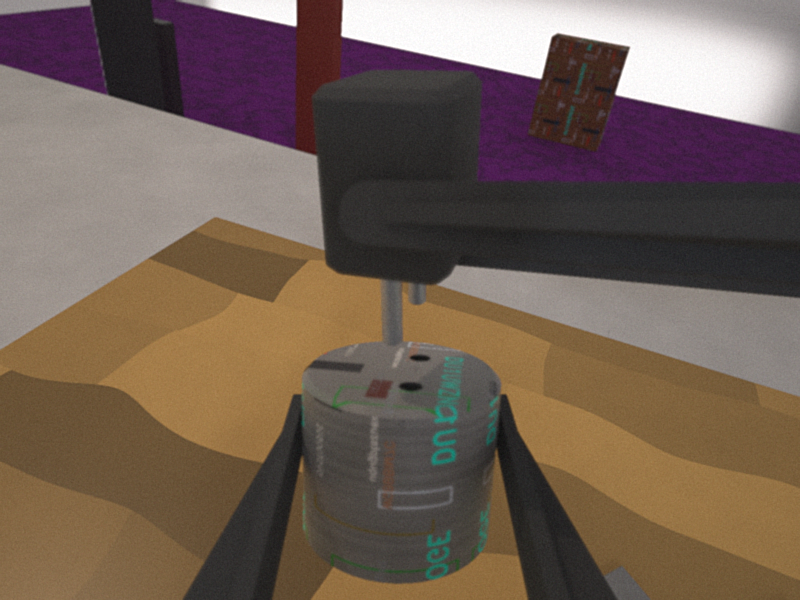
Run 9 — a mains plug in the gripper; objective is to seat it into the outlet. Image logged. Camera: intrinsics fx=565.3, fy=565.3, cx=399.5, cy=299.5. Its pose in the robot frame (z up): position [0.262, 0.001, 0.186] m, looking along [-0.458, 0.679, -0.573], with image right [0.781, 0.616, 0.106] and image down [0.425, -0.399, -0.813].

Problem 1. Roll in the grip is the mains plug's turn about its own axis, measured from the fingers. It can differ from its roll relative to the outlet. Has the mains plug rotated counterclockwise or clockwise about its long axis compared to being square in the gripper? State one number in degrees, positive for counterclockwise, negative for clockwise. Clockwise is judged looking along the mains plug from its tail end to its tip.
-3

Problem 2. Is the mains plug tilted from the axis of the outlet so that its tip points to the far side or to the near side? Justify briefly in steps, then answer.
If it were straight, the mains plug would be seen about 74° from end-on
It's seen about 60° from end-on
Its tail end leans 74 - 60 = 14° to the near side, so its tip points to the far side
Final answer: far side

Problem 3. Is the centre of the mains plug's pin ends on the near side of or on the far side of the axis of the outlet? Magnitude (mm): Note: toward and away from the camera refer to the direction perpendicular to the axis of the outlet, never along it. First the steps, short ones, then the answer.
Tip at (405, 320), outlet at (415, 371)
Gap along the axis ≈ 13.0 mm
Pushed straight in, it lands at (403, 374)
Its miss has a component of 3.4 px to the near side
Scale that way ≈ 1.55 px/mm
Offset = 3.4 / 1.55 = 2.2 mm
Final answer: 2.2 mm to the near side

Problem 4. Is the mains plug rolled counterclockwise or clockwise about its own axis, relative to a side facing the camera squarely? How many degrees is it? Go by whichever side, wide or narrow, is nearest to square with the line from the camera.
17° clockwise

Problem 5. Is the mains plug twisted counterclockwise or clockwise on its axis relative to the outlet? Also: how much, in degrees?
9° clockwise

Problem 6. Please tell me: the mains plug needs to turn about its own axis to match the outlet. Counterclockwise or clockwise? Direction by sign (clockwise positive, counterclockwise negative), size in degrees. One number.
-9

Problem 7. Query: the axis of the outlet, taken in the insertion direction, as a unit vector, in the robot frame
[0.28, -0.25, -0.93]

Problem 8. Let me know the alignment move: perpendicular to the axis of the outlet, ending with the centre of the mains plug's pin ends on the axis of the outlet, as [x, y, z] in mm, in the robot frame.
[1.1, 3.3, -0.5]

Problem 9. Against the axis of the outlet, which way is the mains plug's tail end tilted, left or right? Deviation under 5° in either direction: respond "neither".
neither

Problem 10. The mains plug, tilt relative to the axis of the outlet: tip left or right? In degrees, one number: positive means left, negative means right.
-2

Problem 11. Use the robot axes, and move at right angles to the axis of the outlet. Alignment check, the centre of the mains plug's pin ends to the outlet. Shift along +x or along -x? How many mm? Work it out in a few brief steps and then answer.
Move right ≈ 2.8 mm, along [0.81, 0.58, 0.09]
Move to the far side ≈ 2.2 mm, along [-0.52, 0.77, -0.36]
x: 2.8 × 0.81 + 2.2 × -0.52 = 1.1 mm
Final answer: 1.1 mm +x
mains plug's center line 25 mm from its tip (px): (404, 216)
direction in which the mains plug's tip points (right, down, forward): [0.02, 0.89, 0.46]
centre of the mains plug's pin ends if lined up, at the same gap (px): (417, 318)
